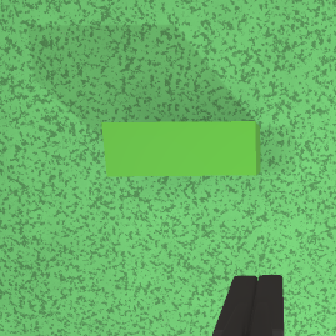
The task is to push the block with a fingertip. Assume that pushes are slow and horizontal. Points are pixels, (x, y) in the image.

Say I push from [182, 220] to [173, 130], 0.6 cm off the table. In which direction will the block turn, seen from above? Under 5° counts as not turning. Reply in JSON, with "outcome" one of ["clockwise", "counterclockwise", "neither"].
{"outcome": "clockwise"}
